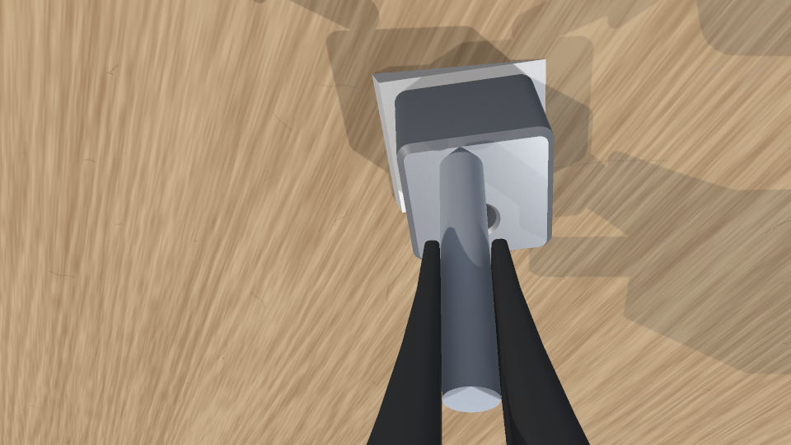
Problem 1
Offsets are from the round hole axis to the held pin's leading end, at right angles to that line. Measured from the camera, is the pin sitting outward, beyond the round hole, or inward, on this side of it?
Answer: Inward
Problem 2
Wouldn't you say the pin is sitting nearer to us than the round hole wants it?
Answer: Yes
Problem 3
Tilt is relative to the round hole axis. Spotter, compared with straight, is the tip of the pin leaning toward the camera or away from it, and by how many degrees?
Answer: Toward the camera, 8°
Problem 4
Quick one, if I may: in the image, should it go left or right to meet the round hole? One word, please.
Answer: right
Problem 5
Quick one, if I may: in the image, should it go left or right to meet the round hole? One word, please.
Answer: right
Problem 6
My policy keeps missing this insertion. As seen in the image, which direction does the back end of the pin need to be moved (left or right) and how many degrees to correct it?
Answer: Right, 5 degrees
